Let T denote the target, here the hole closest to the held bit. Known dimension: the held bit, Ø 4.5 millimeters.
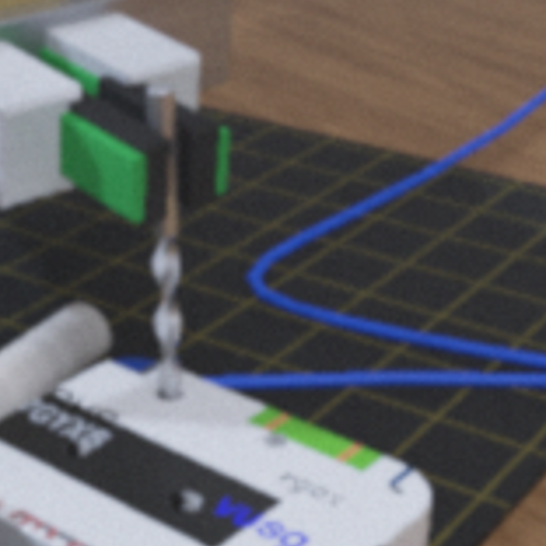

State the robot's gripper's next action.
It's lined up and straight, so slide it straight in.
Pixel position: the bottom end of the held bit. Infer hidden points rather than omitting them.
(169, 392)
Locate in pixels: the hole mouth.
(169, 393)
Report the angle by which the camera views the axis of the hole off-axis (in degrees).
59°
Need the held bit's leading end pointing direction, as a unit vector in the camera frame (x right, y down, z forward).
[0.02, 0.84, 0.54]
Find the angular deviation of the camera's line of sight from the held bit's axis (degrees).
59°
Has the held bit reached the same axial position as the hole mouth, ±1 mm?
Yes
